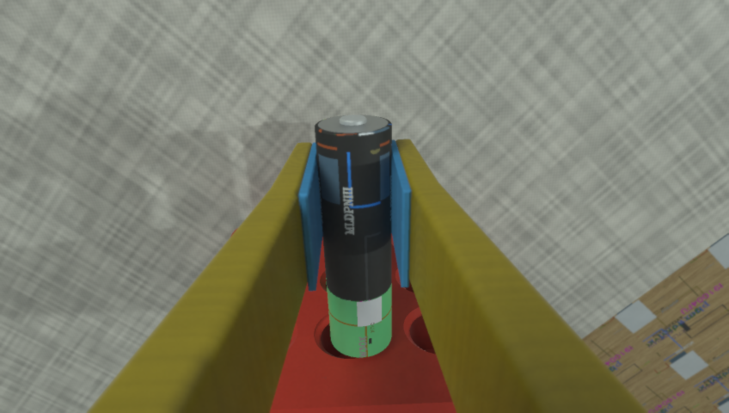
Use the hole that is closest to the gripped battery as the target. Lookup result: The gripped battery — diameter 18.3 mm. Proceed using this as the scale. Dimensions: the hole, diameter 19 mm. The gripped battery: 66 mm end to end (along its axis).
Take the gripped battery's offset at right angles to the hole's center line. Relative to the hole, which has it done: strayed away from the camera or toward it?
toward
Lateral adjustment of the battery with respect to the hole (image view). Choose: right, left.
Left
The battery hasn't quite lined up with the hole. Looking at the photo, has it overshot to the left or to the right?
It has overshot to the right.
